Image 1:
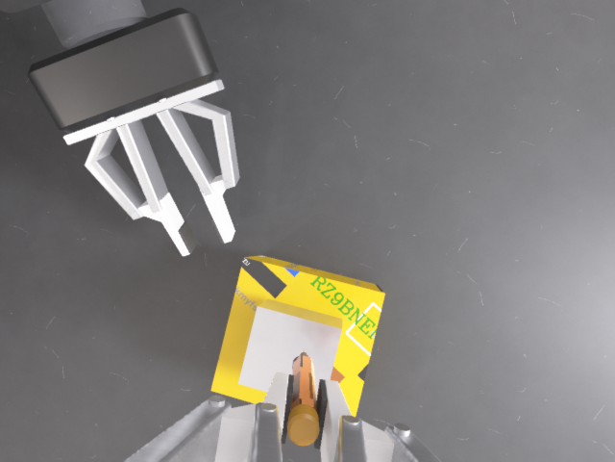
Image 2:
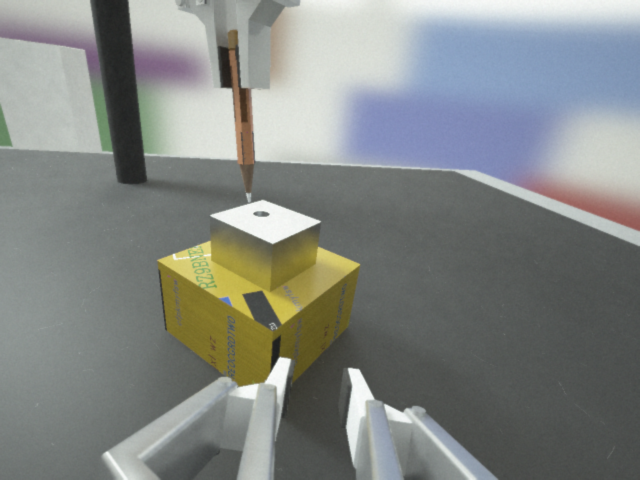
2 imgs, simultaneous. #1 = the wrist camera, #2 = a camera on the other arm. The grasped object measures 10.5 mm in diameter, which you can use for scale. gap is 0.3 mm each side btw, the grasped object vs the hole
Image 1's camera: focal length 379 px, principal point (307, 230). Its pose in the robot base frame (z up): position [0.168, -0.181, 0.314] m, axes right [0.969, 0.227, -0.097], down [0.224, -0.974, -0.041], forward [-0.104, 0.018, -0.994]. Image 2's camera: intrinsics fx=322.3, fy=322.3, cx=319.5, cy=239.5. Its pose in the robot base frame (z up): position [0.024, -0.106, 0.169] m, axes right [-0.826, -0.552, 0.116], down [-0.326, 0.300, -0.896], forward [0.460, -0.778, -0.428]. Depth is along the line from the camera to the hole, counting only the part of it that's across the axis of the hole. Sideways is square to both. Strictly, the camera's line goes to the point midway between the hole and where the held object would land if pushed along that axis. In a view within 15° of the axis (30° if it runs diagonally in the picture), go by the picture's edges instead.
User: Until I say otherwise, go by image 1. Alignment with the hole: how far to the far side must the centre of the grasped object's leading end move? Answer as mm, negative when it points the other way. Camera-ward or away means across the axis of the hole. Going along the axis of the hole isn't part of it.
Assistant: 11

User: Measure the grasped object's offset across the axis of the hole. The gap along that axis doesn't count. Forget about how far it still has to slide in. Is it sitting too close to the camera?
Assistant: Yes

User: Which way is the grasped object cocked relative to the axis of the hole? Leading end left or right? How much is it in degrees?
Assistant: 6 deg left

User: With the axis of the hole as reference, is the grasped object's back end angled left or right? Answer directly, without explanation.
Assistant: Right

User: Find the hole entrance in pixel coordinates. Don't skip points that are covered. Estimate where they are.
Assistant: (301, 365)

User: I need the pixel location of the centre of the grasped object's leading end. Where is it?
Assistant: (303, 351)

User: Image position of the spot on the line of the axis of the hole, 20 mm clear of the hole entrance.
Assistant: (296, 377)

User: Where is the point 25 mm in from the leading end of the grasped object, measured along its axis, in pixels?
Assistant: (303, 365)

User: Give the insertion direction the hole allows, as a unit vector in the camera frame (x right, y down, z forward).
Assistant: [0.10, 0.04, 0.99]

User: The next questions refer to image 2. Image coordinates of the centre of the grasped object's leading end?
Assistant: (249, 202)

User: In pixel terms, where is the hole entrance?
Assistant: (261, 213)

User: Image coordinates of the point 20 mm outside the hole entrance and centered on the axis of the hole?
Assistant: (262, 184)

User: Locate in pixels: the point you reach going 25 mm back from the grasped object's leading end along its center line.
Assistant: (246, 160)

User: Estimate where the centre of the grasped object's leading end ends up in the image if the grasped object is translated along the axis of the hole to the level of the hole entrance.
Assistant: (248, 218)

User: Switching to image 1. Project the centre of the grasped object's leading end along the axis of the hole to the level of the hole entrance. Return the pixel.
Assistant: (305, 346)
